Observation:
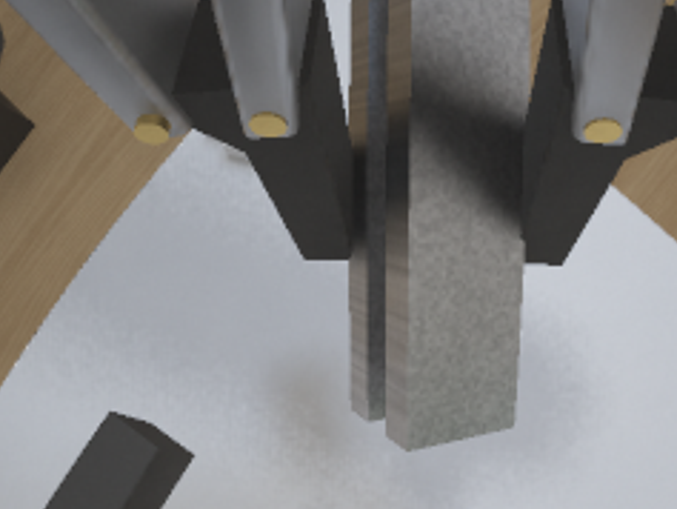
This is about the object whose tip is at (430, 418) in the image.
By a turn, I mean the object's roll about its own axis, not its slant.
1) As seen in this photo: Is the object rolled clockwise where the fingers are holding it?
No
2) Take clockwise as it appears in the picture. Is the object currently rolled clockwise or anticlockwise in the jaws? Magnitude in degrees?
31 degrees anticlockwise
